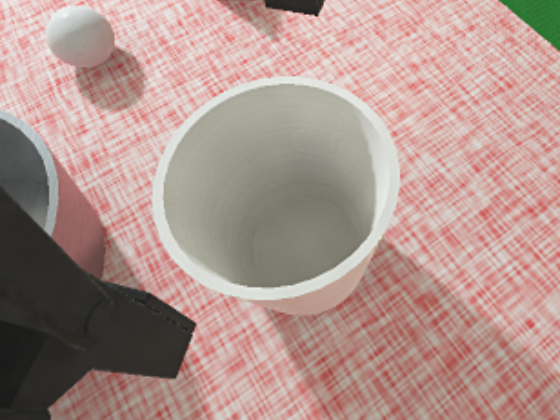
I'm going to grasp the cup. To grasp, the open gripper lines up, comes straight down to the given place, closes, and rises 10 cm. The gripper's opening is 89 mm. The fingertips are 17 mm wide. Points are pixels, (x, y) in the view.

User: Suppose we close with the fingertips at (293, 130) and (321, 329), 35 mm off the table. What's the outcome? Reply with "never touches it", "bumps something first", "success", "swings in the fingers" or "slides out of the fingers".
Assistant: success
